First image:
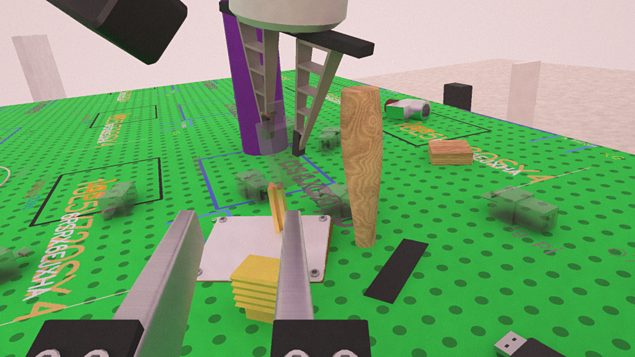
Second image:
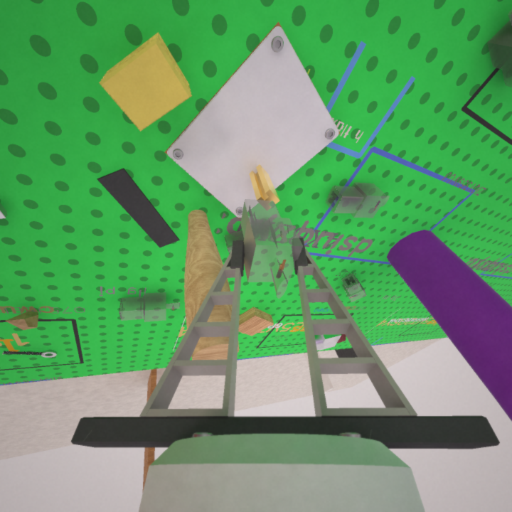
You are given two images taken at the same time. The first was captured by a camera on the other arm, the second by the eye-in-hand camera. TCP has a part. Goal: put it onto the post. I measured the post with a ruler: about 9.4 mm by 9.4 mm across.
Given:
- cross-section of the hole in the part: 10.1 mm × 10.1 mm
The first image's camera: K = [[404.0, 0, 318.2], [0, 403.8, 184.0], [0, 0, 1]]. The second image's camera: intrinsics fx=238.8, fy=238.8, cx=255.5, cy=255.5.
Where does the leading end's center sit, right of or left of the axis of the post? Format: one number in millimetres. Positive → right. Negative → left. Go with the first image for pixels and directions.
8.1
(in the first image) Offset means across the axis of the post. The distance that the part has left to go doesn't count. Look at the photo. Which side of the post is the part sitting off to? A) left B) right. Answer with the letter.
B
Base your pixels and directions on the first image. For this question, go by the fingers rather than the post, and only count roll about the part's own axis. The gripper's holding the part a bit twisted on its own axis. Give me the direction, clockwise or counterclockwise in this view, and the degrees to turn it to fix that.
Counterclockwise, 14°
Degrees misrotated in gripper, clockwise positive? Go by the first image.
+14°
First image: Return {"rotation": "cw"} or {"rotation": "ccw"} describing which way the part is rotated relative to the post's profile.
{"rotation": "ccw"}
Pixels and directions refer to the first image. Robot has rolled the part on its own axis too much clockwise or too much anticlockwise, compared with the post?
anticlockwise
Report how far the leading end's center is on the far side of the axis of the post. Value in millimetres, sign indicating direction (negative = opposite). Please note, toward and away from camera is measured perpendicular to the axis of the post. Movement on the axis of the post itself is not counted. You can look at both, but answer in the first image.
-2.9
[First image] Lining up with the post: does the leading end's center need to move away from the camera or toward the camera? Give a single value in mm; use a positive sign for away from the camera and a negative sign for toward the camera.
2.9
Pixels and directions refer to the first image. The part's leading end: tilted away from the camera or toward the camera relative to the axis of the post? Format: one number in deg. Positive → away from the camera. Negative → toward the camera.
-4
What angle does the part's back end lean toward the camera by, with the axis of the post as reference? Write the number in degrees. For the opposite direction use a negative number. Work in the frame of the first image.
-4
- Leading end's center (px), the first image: (286, 181)
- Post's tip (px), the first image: (275, 185)
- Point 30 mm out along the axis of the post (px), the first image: (268, 146)
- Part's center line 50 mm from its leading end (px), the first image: (275, 109)
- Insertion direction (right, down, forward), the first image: [0.10, 0.84, 0.54]
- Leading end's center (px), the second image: (257, 213)
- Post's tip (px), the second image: (268, 200)
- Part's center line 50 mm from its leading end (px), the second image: (279, 280)
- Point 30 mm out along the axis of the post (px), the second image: (279, 231)
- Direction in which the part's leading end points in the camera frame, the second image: [-0.18, -0.67, 0.72]
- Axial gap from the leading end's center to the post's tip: 4.0 mm
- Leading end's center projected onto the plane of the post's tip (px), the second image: (256, 209)
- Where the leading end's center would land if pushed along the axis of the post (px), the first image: (287, 186)
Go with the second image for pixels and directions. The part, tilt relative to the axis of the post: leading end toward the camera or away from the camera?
Toward
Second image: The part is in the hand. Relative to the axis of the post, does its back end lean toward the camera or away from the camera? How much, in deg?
Away, 3°
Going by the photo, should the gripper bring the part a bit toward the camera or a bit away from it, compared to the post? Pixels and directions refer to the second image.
A bit toward the camera, 2.9 mm.
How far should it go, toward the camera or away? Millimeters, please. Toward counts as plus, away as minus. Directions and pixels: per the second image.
+2.9 mm
